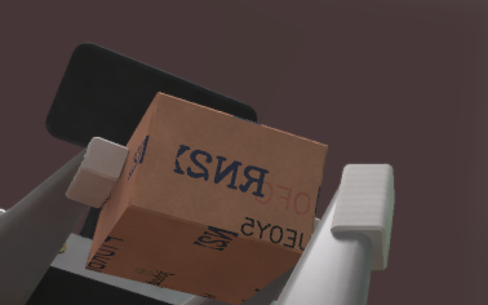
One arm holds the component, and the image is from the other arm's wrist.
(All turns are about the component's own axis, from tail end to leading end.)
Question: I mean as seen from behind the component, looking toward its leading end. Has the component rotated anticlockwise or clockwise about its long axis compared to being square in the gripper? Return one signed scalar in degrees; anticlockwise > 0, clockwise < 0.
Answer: -4
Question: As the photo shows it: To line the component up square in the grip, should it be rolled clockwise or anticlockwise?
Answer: Clockwise
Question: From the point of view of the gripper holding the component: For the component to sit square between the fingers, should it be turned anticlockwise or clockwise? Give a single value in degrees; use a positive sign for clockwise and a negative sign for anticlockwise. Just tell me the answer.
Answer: -4
